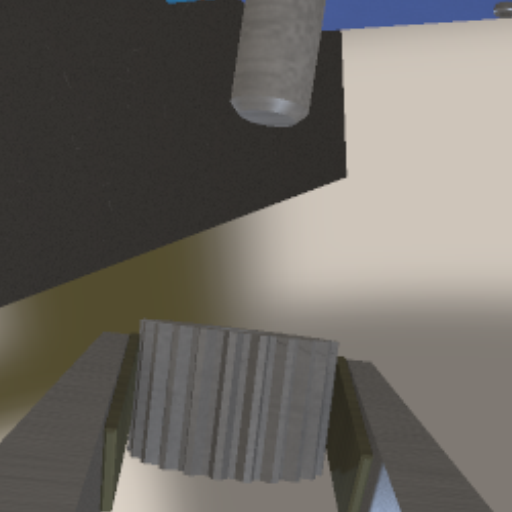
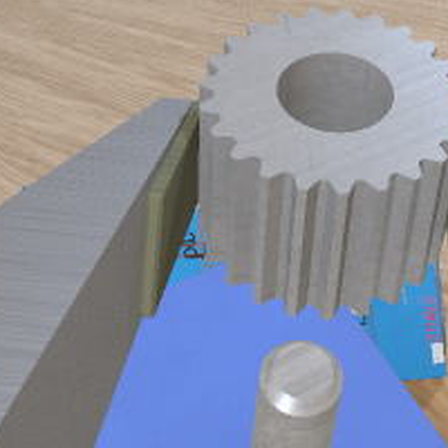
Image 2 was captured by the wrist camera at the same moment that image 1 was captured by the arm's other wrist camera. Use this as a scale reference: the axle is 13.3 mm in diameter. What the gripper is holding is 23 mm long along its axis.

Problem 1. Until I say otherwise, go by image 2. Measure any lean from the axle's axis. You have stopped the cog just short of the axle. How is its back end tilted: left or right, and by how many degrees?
Left, 2.0°
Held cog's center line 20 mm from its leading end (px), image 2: (333, 106)
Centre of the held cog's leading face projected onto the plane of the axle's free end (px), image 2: (297, 369)
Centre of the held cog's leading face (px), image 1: (240, 330)
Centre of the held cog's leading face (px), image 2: (322, 213)
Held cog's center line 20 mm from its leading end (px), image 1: (227, 444)
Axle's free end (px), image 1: (267, 118)
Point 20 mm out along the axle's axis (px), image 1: (249, 237)
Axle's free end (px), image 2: (302, 370)
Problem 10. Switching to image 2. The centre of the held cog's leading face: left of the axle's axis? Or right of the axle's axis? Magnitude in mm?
Left, 0.8 mm
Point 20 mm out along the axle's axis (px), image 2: (316, 288)
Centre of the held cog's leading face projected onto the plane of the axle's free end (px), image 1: (272, 119)
